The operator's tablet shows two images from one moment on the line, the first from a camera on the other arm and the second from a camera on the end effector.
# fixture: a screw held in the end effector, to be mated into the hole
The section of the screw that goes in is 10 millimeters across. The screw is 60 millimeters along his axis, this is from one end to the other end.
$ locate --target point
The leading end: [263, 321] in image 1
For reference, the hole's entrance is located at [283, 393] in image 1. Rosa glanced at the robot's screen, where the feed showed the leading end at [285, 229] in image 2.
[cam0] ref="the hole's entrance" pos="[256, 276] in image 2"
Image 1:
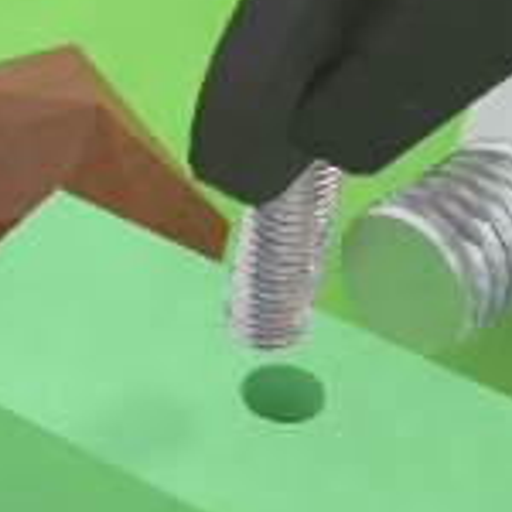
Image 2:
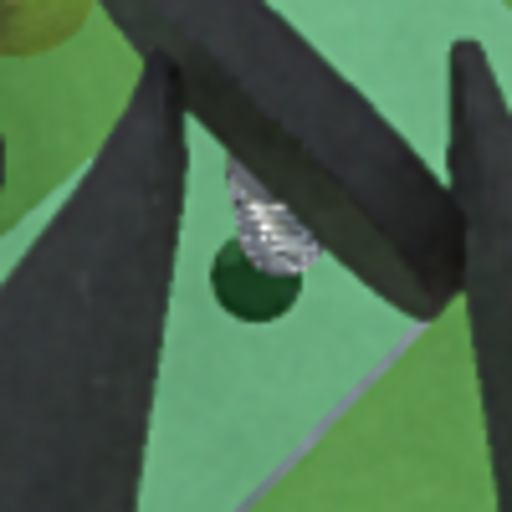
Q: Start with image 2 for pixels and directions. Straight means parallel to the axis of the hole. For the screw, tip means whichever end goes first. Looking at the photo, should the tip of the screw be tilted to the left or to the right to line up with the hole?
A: To the left.
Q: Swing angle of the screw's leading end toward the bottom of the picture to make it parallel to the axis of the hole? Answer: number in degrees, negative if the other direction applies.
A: -1
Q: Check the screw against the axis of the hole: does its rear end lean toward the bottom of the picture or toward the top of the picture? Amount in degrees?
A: 1 degree up
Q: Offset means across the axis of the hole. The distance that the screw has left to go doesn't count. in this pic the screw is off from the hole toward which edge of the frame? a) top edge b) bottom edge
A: a
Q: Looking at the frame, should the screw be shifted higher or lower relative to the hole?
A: Lower
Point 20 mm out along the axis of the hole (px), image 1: [307, 267]
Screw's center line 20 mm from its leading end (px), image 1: [289, 203]
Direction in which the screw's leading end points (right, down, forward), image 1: [0.00, 0.58, 0.82]
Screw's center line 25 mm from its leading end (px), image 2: [280, 172]
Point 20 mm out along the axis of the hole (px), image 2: [275, 243]
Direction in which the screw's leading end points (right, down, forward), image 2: [0.00, 0.39, 0.92]
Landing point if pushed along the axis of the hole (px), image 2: [274, 247]
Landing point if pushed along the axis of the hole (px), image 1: [252, 384]
